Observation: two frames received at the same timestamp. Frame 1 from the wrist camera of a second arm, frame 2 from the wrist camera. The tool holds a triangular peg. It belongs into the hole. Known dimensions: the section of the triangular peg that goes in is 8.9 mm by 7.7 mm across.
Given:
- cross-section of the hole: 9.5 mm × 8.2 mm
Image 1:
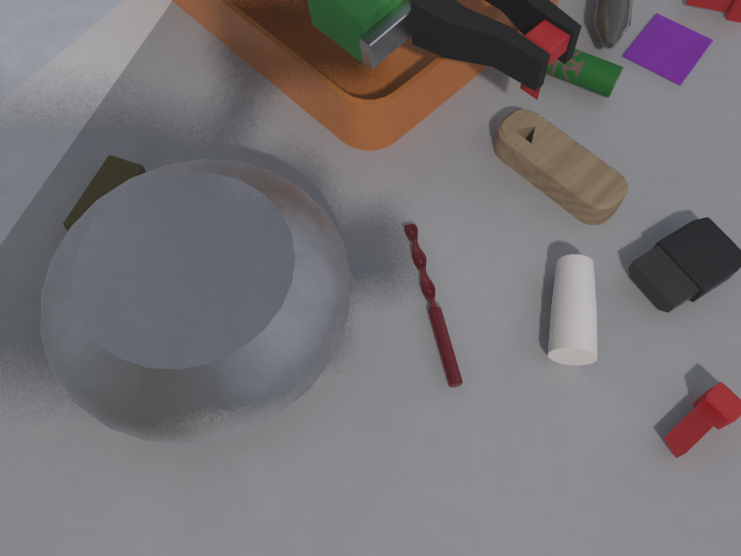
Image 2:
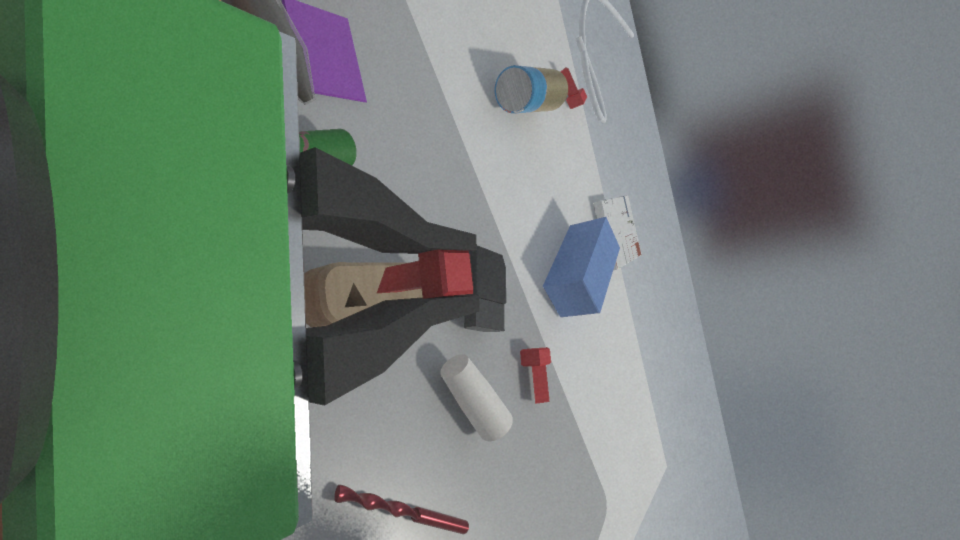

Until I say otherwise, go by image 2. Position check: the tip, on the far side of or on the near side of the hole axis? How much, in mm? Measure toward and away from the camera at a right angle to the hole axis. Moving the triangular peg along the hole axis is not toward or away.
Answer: Near side, 4 mm
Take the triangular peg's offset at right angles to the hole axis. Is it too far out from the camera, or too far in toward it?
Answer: Too far in toward the camera, 4 mm.
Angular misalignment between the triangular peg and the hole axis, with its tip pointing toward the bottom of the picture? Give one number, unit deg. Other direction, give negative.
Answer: -1.4
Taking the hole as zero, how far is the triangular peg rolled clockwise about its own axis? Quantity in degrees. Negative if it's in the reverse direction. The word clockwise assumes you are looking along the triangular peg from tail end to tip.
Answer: 0.0
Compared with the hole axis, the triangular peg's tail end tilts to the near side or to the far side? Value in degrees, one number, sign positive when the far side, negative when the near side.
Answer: -1.8
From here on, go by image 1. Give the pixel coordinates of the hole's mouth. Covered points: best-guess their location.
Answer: (527, 133)
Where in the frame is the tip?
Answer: (532, 90)
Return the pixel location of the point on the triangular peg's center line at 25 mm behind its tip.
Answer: (544, 42)
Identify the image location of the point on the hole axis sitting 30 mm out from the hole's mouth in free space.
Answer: (543, 83)
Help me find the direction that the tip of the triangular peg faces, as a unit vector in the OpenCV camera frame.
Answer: [0.04, 0.45, 0.89]
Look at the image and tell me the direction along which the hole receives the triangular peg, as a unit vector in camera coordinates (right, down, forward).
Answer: [0.00, 0.45, 0.89]
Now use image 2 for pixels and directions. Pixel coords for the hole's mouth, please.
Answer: (355, 298)
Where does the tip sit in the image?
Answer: (387, 284)
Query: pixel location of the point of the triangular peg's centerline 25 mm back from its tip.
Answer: (448, 273)
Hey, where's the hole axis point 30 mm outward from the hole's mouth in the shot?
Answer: (418, 285)
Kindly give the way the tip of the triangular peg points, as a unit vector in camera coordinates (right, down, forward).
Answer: [-0.77, 0.13, 0.62]
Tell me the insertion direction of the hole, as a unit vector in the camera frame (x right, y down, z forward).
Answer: [-0.78, 0.16, 0.60]
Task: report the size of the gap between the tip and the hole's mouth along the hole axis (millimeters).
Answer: 21 mm
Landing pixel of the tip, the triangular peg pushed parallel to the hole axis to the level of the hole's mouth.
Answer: (344, 293)
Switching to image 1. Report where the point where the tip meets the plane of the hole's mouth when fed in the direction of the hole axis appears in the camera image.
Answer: (522, 125)
